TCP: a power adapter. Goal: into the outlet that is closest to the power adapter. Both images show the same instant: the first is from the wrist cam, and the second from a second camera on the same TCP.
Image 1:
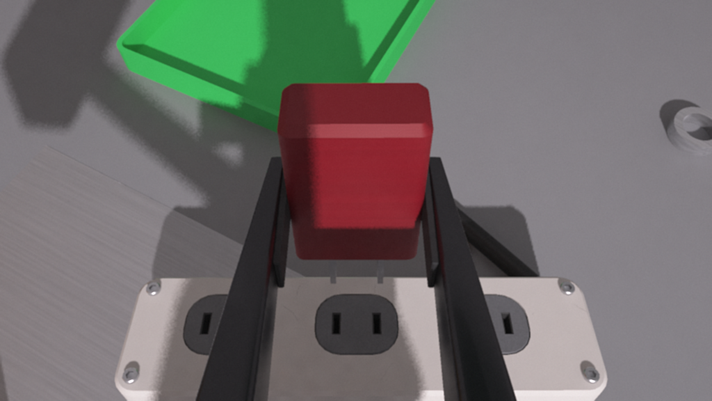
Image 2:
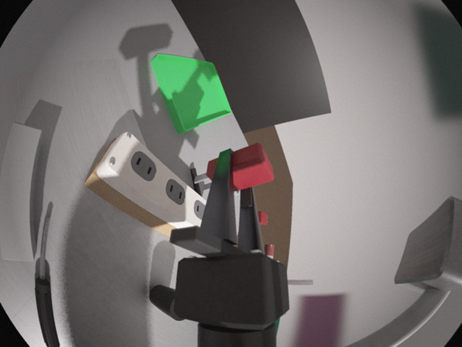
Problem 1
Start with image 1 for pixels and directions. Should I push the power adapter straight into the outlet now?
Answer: Yes. It's lined up and straight, so slide it straight in.
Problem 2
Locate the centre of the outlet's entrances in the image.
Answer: (356, 323)
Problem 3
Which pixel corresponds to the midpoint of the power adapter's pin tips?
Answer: (356, 274)
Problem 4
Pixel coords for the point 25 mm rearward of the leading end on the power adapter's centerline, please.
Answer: (356, 218)
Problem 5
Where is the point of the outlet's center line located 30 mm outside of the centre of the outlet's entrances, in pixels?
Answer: (356, 271)
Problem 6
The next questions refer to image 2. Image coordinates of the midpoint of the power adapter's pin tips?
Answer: (199, 184)
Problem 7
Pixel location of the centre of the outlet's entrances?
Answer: (176, 191)
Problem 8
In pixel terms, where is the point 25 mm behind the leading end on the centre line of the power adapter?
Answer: (224, 175)
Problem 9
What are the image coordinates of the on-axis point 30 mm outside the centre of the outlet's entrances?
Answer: (200, 183)
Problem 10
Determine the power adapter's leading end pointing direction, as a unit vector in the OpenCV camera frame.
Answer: [-0.89, 0.29, 0.35]
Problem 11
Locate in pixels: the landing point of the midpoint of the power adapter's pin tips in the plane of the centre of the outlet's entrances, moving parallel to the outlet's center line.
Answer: (176, 192)
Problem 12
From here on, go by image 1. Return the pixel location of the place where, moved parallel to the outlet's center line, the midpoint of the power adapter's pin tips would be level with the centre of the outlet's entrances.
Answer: (356, 323)
